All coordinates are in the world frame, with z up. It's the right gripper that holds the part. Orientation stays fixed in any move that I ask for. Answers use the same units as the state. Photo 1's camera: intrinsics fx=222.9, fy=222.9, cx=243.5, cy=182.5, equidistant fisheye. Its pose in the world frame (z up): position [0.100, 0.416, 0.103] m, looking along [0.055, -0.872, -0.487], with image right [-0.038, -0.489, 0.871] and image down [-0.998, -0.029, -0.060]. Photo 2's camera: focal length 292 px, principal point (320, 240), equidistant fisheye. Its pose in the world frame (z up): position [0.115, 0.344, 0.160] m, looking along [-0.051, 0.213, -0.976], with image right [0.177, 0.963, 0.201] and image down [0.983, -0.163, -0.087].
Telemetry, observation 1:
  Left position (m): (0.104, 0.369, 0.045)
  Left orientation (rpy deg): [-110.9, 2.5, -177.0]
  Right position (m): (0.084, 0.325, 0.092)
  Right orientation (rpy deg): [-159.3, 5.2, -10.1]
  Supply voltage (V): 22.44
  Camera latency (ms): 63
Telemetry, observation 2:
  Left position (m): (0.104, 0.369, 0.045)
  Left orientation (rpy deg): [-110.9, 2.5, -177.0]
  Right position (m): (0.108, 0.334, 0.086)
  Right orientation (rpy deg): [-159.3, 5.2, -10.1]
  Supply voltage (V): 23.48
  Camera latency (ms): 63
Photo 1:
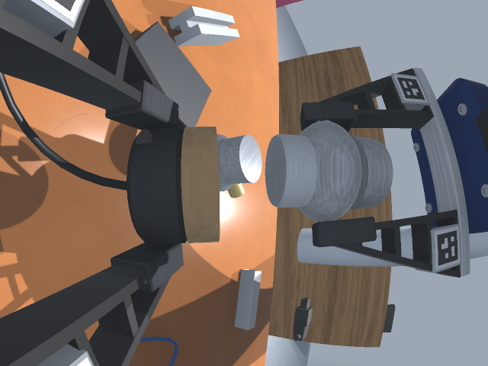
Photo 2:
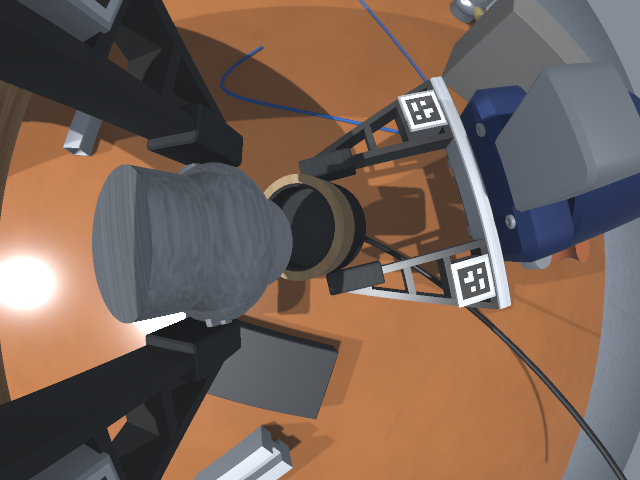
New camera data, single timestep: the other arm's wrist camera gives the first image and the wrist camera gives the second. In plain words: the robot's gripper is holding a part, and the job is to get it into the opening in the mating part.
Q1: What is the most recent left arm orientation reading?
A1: [-110.9, 2.5, -177.0]

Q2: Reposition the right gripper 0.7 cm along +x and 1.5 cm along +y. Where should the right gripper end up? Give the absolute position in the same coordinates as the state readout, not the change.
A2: (0.115, 0.349, 0.086)
